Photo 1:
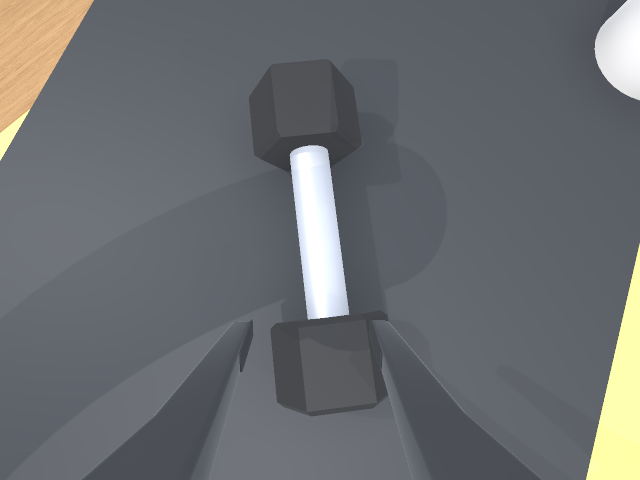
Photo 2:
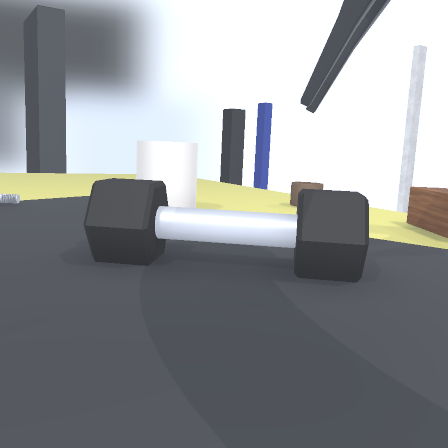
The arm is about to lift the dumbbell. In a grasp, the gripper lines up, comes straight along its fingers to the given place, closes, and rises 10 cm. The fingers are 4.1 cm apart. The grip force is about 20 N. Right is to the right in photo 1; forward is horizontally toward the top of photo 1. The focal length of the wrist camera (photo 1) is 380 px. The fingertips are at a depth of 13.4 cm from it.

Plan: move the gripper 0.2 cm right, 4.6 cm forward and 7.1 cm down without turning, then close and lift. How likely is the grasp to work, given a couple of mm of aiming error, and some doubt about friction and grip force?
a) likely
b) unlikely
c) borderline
b

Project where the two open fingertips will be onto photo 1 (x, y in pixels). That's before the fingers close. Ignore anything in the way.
(278, 237) and (351, 237)

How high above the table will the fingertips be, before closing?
4.2 cm

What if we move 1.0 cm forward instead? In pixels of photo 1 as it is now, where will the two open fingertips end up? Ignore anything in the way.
(253, 300) and (368, 299)

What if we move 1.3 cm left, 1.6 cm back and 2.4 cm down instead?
(227, 366) and (328, 366)

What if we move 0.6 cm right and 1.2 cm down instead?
(273, 326) and (380, 325)

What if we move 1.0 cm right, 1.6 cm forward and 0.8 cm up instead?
(279, 281) and (399, 281)

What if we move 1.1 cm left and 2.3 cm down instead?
(234, 325) and (333, 324)

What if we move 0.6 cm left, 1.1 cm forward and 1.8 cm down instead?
(246, 297) and (347, 297)

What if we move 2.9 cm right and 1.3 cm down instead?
(333, 326) and (437, 325)

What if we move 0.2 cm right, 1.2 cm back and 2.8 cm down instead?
(267, 354) and (365, 354)
